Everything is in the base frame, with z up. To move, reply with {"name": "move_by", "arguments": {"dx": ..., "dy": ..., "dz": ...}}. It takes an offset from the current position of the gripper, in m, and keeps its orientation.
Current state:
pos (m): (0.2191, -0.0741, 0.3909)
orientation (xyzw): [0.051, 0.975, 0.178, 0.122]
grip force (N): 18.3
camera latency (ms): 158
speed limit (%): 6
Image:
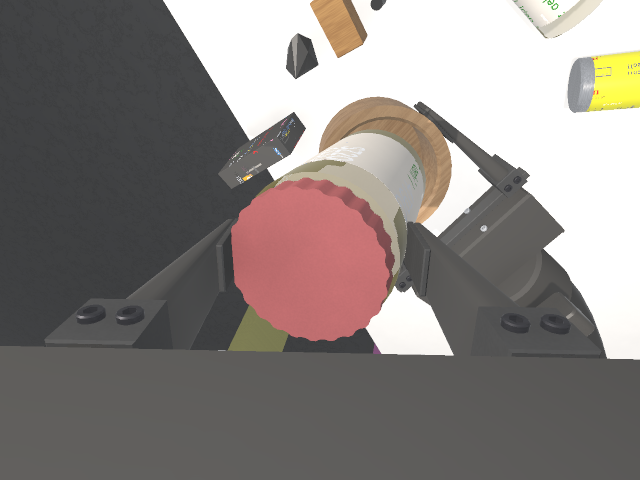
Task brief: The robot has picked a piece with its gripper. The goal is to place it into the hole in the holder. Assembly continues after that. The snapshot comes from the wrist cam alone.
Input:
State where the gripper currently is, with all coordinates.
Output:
(0.2191, -0.0741, 0.3909)
